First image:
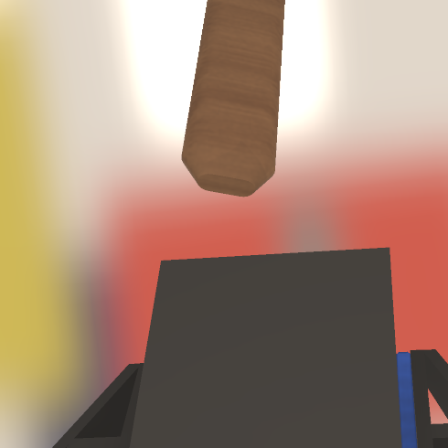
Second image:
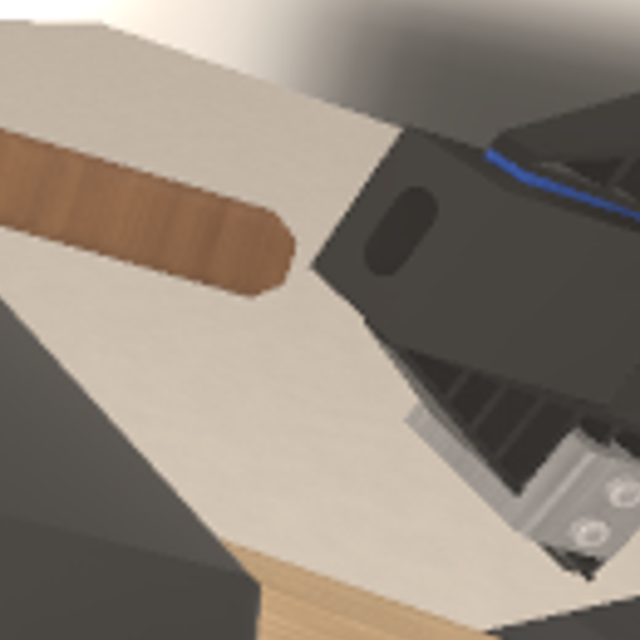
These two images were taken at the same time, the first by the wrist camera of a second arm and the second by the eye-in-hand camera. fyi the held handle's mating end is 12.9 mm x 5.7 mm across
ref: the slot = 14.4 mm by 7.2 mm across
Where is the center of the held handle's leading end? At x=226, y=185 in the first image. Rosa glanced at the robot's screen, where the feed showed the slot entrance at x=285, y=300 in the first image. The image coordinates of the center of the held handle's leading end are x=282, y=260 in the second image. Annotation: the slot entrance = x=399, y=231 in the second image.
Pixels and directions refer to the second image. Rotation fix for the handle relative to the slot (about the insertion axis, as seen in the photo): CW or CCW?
CW

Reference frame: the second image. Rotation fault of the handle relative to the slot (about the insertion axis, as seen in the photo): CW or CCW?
CCW

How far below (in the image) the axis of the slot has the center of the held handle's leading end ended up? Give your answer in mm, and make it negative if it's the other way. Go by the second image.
8.7

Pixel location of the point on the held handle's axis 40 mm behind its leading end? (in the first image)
x=246, y=5

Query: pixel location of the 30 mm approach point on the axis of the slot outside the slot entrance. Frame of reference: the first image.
x=292, y=128

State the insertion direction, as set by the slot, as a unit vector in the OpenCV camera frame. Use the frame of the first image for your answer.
[0.00, 0.78, -0.63]

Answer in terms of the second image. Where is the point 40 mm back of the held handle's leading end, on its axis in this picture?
x=32, y=186

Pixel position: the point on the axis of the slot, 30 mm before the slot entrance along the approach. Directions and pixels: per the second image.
x=219, y=176

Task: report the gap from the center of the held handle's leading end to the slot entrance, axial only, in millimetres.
16.8 mm

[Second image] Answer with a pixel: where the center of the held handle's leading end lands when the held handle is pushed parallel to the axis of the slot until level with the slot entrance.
x=381, y=289

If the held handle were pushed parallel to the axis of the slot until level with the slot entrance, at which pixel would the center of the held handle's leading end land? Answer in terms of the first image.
x=214, y=289

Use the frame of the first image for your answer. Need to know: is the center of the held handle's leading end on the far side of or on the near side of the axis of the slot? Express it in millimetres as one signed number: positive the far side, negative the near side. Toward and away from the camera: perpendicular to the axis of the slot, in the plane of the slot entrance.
-1.3

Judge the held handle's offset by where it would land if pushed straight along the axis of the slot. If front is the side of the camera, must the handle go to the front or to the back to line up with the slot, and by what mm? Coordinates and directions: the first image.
To the back, 1.3 mm.
